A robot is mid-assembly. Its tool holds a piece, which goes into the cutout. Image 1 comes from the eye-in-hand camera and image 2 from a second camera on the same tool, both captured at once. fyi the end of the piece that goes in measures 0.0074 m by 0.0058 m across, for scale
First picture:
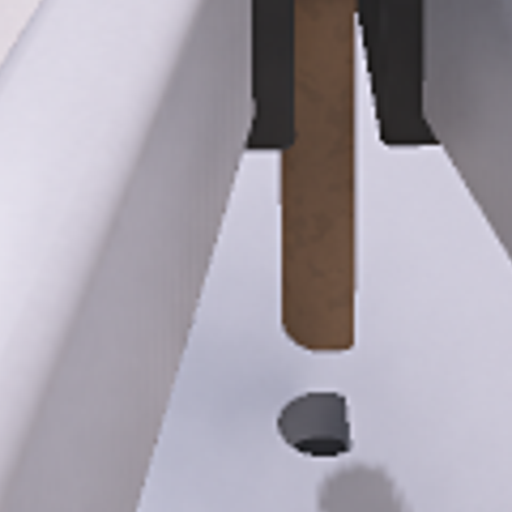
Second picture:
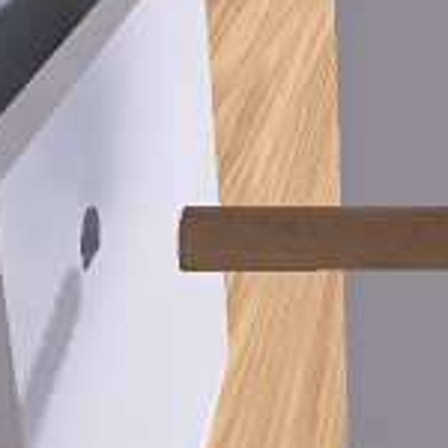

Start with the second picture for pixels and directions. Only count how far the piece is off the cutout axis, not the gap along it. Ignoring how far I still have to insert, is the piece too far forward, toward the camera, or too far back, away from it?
It's too far back.
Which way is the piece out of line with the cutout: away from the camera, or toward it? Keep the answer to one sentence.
It is out of line away from the camera.
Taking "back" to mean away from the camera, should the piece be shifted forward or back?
forward
